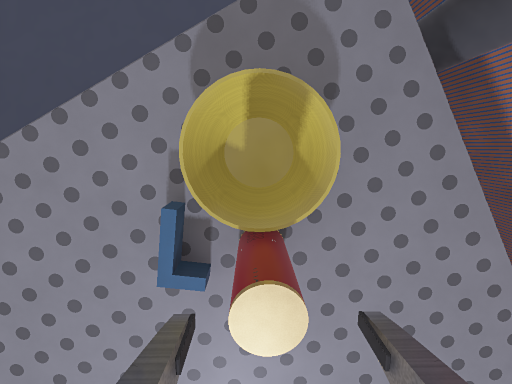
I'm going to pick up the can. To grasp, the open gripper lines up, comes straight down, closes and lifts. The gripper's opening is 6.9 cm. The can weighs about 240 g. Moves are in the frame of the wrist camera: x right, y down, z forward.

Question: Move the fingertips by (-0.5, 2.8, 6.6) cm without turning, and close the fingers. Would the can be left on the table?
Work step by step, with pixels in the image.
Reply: Open fingertips: (211, 314) and (312, 312)
Their height above the table: 12.9 cm
Way in: clear.
The fingers overlap it by 0.5 cm from their tips.
Width at the pads: 5.2 cm
Once gripped, the pads press on it head-on.
Weight: about 240 g
Center of mass: (264, 272), 0.3 cm horizontally from the middle of where it's gripped
The pads can hold that.
Answer: No.
